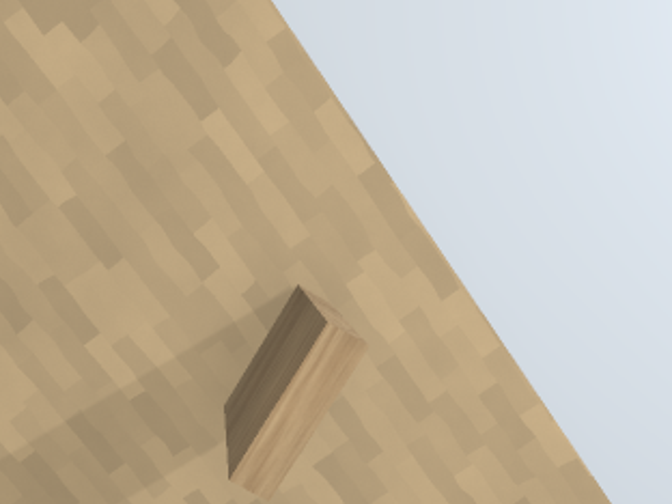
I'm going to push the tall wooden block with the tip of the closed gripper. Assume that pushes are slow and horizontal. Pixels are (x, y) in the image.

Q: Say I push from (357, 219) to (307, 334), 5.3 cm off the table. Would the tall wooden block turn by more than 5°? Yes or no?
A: No
